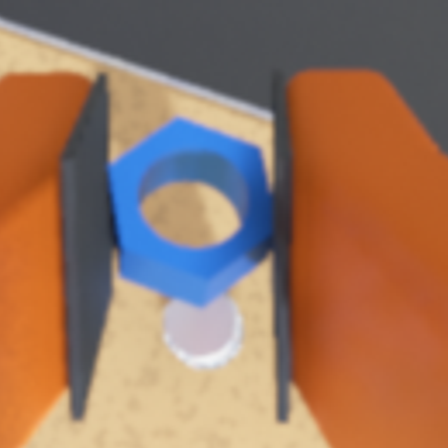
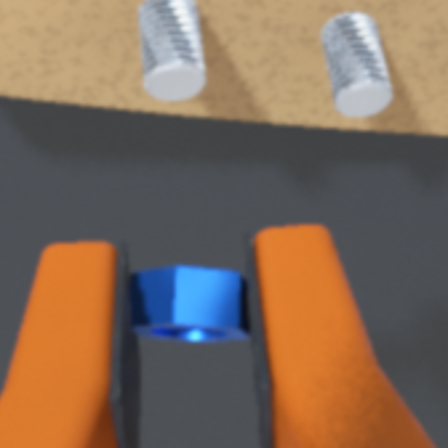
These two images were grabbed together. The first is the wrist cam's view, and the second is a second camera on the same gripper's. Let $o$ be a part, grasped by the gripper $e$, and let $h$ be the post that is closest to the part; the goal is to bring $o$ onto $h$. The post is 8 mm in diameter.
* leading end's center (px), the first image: (186, 229)
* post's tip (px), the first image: (200, 322)
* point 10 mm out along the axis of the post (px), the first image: (194, 312)
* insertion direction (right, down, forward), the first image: [0.03, 0.17, 0.99]
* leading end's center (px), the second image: (192, 277)
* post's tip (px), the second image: (174, 84)
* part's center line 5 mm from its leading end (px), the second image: (190, 318)
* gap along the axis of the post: 24.5 mm
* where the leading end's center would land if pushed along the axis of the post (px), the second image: (176, 109)
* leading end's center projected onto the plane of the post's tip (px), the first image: (202, 267)

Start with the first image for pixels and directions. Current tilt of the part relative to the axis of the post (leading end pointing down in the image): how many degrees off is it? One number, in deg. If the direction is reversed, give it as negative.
14

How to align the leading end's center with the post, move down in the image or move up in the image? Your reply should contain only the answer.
down

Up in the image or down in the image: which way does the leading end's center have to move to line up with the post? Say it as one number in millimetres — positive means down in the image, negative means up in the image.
5.6

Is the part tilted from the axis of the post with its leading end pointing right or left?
left
